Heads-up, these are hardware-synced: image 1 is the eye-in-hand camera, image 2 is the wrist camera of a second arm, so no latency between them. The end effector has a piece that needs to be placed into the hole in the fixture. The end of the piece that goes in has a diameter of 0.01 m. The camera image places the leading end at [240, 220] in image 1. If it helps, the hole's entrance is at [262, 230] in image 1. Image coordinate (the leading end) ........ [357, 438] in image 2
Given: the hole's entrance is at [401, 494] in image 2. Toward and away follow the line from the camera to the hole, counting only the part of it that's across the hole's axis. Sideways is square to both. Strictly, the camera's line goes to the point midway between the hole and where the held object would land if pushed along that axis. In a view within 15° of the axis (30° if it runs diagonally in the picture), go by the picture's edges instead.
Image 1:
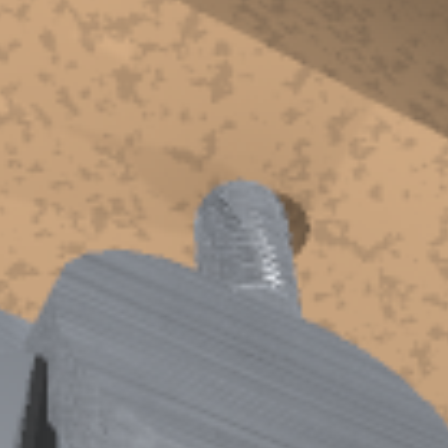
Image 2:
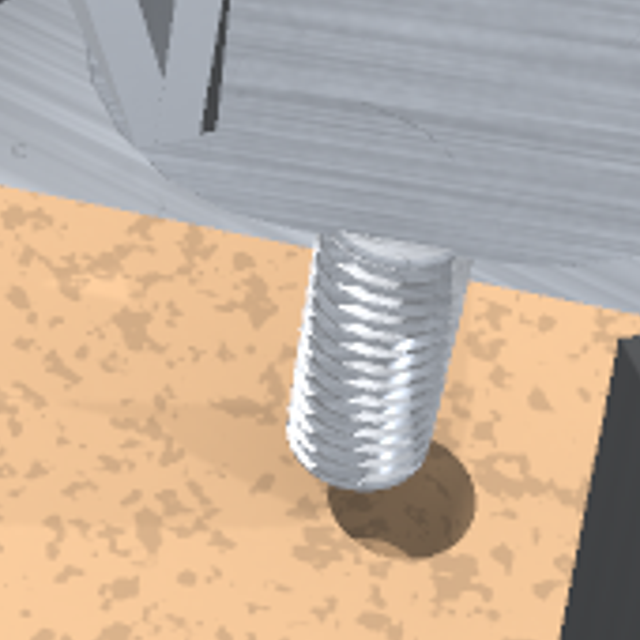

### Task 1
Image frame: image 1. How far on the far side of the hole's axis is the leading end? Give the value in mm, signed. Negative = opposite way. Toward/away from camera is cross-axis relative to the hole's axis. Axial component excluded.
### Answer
-3.6
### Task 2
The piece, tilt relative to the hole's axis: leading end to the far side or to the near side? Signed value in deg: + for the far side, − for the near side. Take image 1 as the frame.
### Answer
8
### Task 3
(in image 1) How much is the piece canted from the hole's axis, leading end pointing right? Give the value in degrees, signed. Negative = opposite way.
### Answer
-1
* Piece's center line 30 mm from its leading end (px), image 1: [255, 376]
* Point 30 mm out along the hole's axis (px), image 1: [276, 419]
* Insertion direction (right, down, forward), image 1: [-0.03, -0.70, 0.72]
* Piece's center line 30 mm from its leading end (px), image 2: [420, 114]
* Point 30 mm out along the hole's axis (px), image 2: [492, 239]
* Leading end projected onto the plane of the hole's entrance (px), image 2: [350, 461]
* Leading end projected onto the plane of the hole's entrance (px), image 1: [239, 204]
